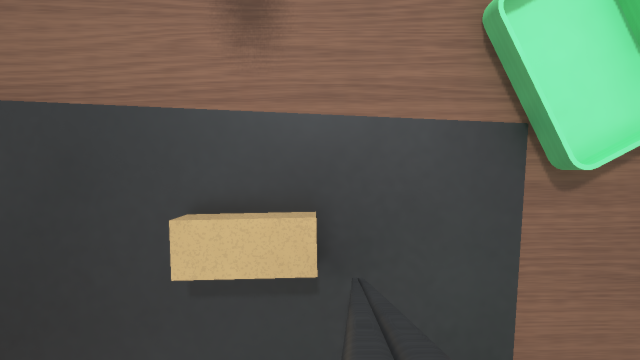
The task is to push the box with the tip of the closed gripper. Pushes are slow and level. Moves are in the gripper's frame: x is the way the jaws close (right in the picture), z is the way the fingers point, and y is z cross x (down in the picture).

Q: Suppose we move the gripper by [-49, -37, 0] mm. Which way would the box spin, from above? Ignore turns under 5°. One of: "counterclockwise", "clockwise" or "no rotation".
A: counterclockwise

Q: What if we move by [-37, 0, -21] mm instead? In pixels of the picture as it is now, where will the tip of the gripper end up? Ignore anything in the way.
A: [293, 300]
